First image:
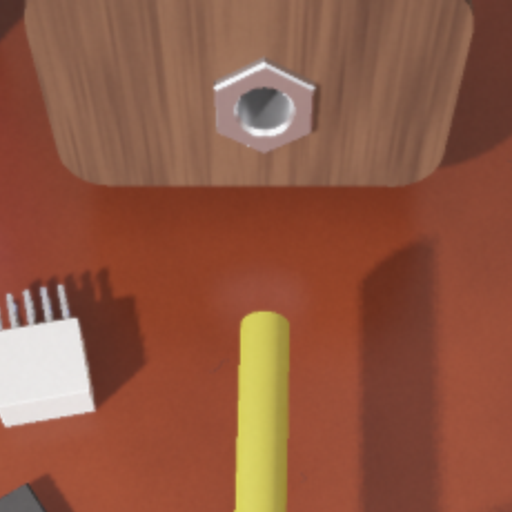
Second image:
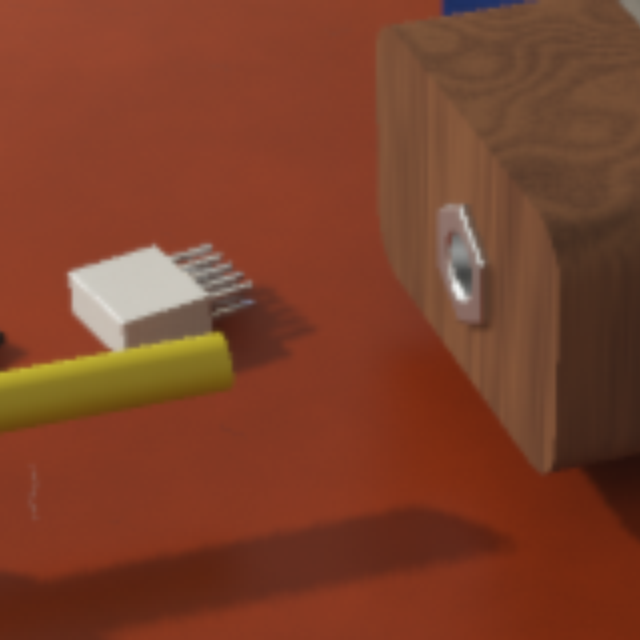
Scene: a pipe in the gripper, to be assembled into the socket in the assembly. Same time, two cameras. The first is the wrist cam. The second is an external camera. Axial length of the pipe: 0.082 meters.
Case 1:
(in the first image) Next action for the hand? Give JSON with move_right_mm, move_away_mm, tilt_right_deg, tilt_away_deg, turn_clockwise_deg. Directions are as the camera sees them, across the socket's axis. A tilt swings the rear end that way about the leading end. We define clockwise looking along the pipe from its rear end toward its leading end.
{"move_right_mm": -0.1, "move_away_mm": -8.9, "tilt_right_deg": 1, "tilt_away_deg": 0, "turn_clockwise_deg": 0}
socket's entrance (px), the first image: (264, 112)
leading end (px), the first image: (265, 326)
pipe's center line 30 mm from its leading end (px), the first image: (261, 475)
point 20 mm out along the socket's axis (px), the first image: (264, 203)
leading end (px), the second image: (224, 361)
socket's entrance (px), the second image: (458, 265)
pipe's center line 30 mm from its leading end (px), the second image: (36, 396)
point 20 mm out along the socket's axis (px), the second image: (339, 288)
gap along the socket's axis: 39 mm
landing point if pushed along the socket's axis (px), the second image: (459, 315)
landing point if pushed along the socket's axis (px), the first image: (265, 148)
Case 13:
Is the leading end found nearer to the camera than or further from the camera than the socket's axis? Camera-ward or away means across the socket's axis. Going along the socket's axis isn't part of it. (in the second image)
further
